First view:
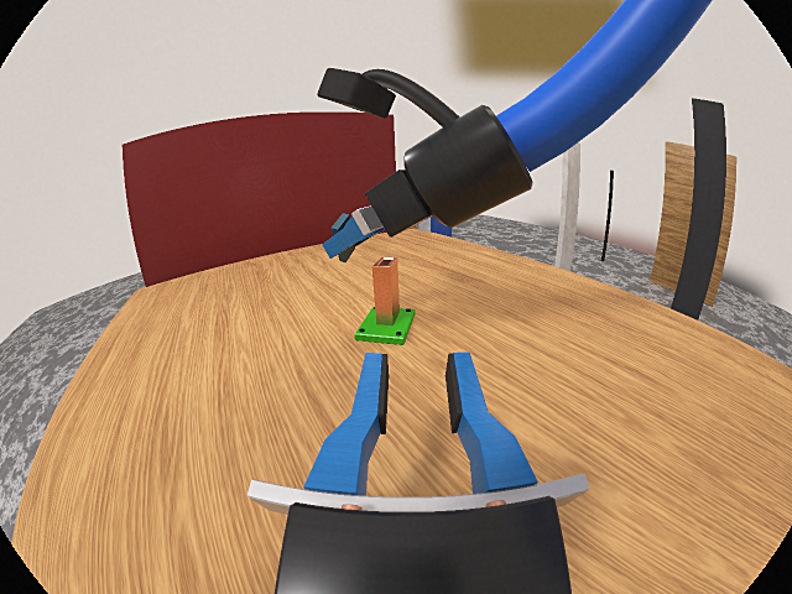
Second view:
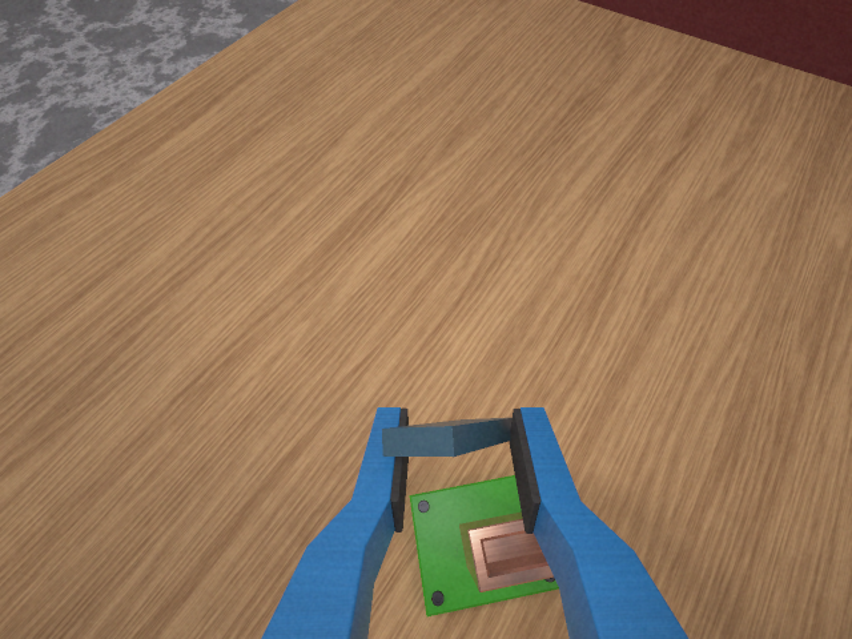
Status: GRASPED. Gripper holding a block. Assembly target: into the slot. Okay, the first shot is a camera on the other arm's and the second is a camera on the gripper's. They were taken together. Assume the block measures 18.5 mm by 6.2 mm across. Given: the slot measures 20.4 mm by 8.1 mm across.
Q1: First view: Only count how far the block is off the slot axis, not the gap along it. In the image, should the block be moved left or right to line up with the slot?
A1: Right

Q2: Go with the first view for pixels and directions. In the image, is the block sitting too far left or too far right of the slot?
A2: Left

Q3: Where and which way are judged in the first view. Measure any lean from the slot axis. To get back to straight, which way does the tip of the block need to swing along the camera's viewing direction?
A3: Toward the camera

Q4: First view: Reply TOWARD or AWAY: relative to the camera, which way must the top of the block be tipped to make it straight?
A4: AWAY

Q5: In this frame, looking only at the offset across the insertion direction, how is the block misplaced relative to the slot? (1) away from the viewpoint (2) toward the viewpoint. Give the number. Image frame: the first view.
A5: 1

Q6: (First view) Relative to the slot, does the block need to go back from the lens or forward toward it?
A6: Forward toward the lens, 9.4 mm.

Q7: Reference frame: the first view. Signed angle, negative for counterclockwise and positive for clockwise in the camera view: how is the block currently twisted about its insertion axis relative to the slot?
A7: 11°

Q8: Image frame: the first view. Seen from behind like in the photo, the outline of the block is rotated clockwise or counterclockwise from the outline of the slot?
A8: clockwise

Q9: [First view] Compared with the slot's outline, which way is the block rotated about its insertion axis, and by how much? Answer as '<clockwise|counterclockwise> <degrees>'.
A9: clockwise 11

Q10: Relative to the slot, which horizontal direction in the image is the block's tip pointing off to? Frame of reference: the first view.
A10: Right

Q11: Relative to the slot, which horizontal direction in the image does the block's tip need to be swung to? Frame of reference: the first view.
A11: Left
